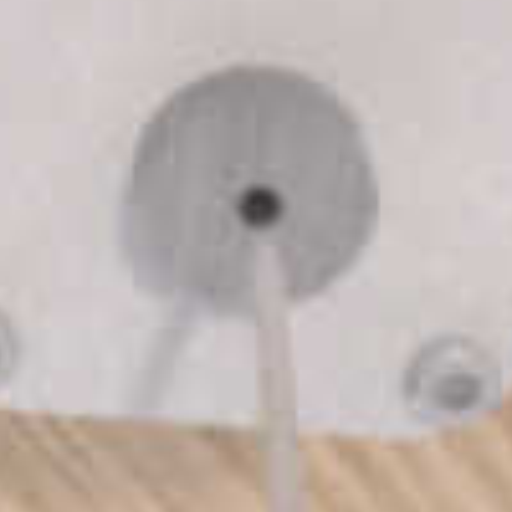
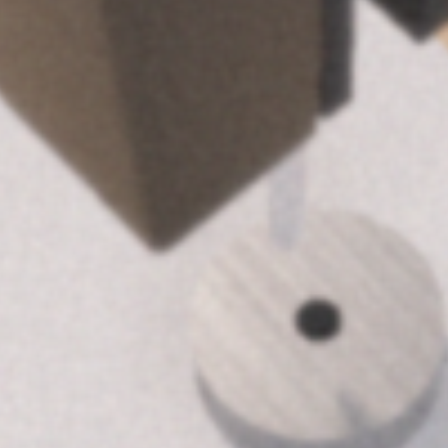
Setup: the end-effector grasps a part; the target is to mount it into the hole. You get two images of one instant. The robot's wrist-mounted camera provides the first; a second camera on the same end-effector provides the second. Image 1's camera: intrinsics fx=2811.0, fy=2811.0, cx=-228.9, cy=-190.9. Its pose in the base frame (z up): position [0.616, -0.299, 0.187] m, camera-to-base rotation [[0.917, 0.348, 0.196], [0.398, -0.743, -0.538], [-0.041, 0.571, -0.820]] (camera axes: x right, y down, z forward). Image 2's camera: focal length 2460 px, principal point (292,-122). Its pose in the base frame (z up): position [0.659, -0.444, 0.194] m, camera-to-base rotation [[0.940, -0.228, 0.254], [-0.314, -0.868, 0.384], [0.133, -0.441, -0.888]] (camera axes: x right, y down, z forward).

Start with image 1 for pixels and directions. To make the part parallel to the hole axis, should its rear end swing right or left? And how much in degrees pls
right, 6.3°
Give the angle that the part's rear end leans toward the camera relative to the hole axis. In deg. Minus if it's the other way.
-5.3
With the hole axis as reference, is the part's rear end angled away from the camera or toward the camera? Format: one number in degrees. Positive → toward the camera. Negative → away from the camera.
-5.3
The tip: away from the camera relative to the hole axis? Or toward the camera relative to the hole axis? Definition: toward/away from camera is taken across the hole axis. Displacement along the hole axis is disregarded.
toward
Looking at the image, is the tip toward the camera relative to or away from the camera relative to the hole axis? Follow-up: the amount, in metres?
toward, 0.0020 m
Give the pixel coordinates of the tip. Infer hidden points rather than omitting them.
(264,240)
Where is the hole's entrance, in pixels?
(259,207)
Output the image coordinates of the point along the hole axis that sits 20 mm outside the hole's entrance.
(303,366)
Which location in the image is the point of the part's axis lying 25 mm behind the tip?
(285,501)
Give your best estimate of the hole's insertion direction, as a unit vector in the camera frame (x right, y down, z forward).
[0.03, -0.36, 0.93]
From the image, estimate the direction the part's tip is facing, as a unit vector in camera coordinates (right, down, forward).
[0.10, -0.47, 0.88]
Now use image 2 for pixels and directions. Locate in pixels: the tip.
(286,250)
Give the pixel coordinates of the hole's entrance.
(318,320)
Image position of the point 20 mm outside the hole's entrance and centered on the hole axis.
(315,157)
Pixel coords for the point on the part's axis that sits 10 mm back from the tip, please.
(287,188)
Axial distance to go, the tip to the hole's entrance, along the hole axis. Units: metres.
0.0077 m
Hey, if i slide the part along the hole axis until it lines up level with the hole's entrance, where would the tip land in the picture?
(288,309)
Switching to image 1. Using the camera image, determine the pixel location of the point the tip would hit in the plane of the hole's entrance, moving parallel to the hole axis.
(248,183)
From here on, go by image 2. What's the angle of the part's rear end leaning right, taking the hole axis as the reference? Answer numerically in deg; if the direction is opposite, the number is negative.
+1.2
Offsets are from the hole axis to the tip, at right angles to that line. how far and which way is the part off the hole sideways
1.9 mm left
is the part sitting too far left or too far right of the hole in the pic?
too far left
